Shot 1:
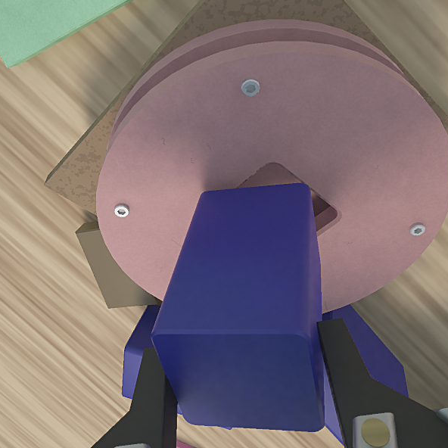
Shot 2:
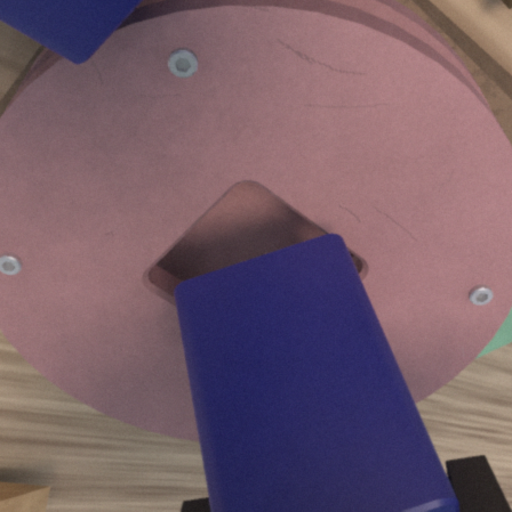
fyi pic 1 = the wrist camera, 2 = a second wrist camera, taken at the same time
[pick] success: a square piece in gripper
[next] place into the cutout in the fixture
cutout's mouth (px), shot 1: (269, 220)
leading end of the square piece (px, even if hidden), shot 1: (261, 230)
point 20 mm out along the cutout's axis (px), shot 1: (279, 270)
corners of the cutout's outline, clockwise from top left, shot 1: (197, 223), (272, 161), (342, 216), (267, 268)
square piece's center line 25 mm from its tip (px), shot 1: (252, 293)
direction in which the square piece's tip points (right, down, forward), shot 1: [0.19, -0.52, 0.83]
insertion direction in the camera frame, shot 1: [-0.01, -0.61, 0.79]
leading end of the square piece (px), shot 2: (274, 309)
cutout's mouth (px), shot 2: (255, 275)
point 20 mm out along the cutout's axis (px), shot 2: (254, 351)
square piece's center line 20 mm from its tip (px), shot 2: (301, 397)
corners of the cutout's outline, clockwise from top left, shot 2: (141, 281), (246, 178), (370, 269), (262, 354)
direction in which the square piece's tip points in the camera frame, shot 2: [-0.22, -0.67, 0.71]
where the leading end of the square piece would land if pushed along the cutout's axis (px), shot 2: (273, 284)
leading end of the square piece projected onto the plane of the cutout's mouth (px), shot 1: (258, 214)
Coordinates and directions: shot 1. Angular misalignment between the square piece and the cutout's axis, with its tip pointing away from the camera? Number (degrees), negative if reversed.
8
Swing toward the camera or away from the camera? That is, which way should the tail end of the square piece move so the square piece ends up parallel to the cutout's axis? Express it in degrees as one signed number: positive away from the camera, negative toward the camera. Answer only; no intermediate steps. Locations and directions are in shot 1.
8
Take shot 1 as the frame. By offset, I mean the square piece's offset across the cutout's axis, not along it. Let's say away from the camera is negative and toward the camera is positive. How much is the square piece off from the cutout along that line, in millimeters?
+3.2 mm
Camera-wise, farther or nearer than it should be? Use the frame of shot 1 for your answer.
Nearer
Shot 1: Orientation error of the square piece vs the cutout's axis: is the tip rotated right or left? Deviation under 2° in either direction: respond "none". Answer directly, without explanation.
right
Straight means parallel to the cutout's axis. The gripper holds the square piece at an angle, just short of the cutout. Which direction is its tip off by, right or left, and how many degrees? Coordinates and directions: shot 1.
Right, 11 degrees
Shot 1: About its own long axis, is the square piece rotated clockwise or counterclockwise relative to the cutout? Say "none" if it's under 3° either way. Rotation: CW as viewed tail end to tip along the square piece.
clockwise
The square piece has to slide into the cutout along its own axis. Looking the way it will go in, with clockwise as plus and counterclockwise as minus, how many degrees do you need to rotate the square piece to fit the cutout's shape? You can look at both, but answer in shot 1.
-34°
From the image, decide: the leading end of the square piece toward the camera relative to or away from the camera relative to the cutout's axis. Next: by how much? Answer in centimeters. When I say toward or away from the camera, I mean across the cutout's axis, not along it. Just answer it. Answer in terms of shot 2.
away, 0.25 cm
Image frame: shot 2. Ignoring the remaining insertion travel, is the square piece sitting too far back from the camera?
Yes.
